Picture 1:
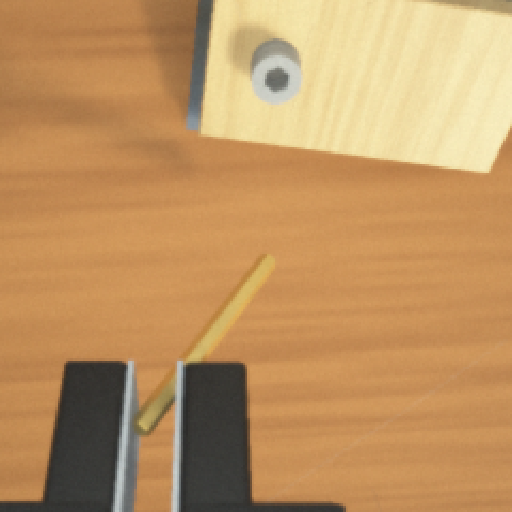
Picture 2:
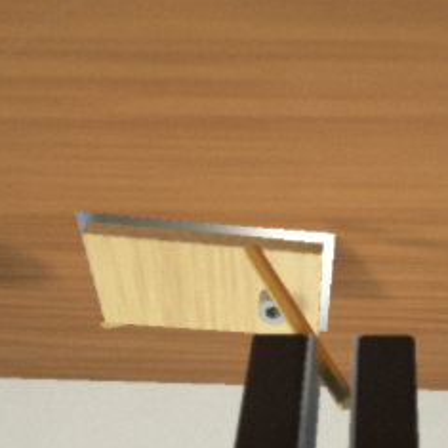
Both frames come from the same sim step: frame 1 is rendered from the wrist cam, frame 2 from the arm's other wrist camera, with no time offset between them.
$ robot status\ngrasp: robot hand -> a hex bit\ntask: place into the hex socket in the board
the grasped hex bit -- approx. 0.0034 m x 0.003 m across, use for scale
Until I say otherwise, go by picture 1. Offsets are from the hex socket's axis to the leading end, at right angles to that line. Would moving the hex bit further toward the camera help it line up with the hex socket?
Yes
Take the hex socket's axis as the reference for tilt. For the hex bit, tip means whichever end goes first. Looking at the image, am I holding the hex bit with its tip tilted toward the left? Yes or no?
No
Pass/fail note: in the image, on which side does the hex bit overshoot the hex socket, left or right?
Left
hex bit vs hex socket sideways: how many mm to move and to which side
2.5 mm, right
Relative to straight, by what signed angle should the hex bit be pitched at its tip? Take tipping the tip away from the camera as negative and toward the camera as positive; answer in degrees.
+6°
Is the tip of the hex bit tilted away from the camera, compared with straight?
Yes
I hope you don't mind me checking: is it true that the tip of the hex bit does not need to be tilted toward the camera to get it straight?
No
